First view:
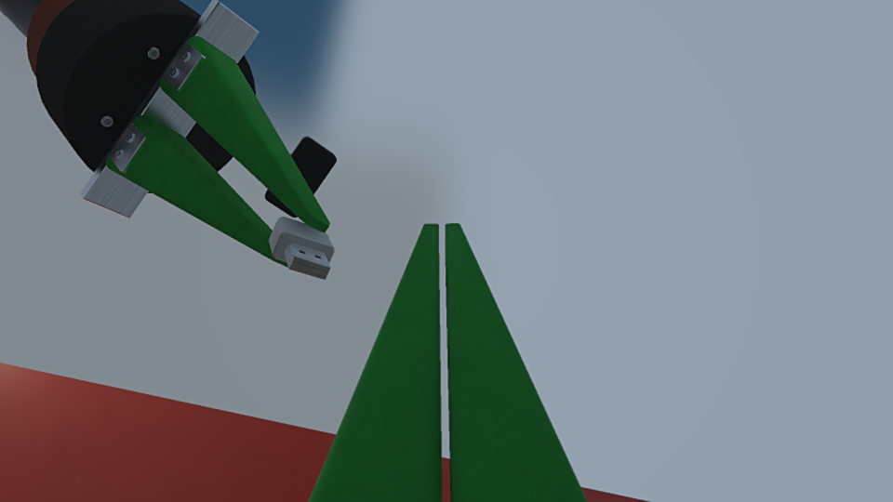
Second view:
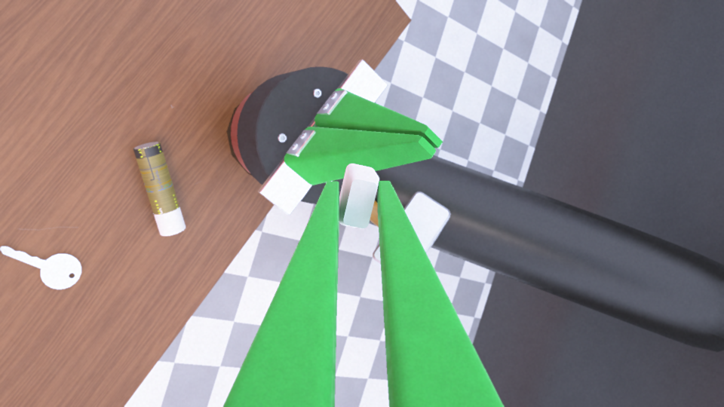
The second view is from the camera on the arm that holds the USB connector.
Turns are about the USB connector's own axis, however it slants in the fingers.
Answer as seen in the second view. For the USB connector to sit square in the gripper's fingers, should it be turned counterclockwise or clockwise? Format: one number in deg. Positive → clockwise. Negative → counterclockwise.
-14

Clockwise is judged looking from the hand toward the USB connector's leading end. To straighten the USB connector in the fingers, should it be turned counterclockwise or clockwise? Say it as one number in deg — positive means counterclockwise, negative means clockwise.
14

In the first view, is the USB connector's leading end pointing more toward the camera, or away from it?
Toward
